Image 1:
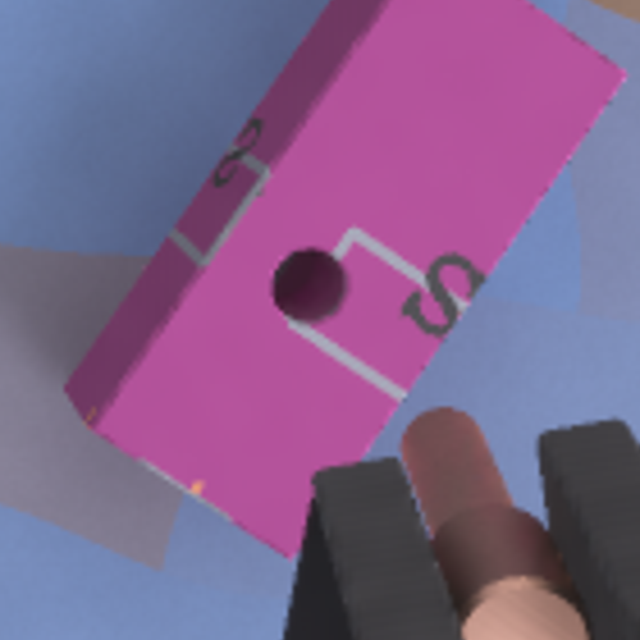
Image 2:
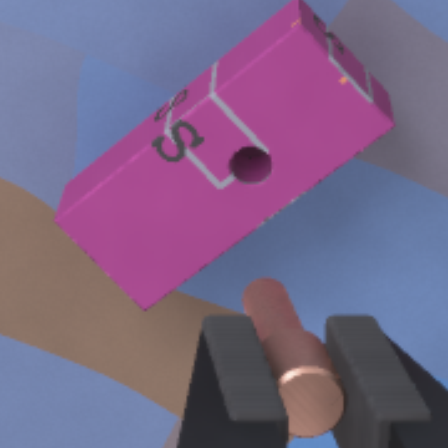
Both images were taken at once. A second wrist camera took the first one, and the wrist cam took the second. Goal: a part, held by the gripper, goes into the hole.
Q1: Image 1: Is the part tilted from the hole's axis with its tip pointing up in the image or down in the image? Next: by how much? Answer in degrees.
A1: up, 9°
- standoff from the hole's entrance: 45.1 mm
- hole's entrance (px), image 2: (251, 166)
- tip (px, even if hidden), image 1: (440, 441)
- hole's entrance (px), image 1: (309, 286)
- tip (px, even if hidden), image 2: (263, 296)
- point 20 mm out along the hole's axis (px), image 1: (371, 335)
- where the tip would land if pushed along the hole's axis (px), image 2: (265, 158)

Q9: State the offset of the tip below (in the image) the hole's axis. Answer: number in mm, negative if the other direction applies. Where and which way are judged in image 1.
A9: 2.1

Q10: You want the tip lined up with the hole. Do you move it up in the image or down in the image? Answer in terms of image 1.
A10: up
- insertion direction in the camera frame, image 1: [-0.14, -0.11, 0.98]
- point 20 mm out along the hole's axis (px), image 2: (249, 221)

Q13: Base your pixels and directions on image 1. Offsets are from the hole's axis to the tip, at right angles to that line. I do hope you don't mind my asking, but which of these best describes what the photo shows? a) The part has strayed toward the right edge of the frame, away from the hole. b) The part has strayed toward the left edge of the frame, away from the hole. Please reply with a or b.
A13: b

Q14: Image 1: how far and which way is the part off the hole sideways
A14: 2.0 mm left
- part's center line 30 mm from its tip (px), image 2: (308, 403)
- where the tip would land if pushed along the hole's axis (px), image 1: (288, 308)
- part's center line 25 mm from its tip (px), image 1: (506, 605)

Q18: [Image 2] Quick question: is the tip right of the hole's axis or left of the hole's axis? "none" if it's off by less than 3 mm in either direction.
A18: none

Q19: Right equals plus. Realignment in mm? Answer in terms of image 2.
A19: -2.4 mm
